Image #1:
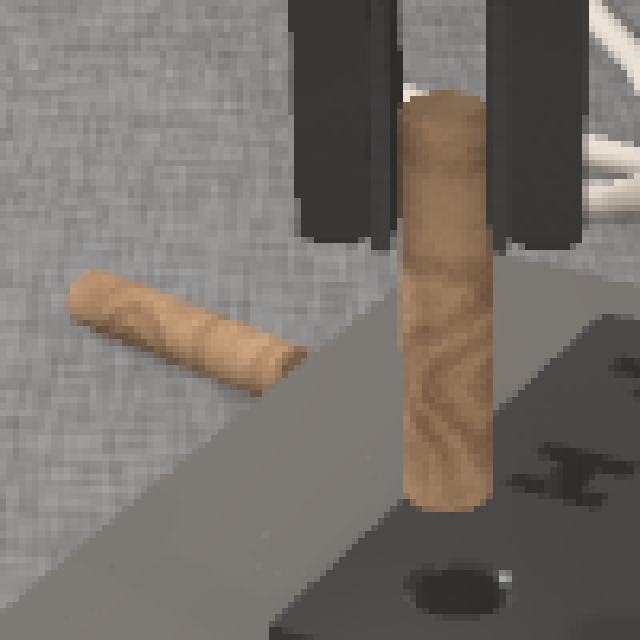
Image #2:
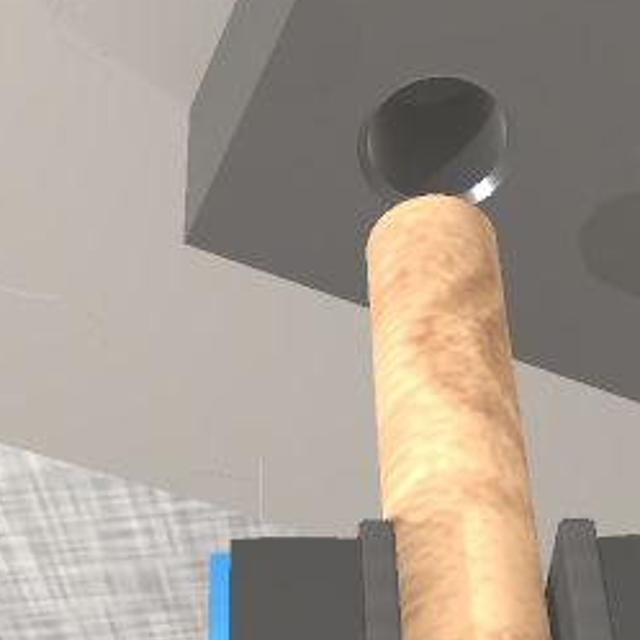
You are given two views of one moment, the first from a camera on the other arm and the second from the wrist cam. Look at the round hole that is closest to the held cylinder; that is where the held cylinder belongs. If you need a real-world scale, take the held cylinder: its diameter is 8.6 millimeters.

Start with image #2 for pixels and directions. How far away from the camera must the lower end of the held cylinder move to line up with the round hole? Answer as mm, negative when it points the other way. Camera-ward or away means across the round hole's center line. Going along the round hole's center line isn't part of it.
0
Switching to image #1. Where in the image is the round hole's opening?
[459, 588]
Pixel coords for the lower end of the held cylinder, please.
[447, 495]
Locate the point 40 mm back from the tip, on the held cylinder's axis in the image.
[444, 118]
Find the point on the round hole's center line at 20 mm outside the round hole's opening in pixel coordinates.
[459, 412]
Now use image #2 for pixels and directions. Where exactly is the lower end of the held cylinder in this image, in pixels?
[430, 243]
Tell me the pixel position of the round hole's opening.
[437, 146]
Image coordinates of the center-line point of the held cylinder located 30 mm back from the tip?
[465, 589]
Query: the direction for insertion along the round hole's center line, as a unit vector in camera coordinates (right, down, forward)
[-0.02, -0.82, 0.58]
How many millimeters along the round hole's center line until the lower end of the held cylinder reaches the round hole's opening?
11 mm
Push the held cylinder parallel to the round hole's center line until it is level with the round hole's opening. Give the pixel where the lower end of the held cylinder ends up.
[421, 146]
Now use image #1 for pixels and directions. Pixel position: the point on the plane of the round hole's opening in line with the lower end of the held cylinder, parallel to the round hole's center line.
[447, 587]
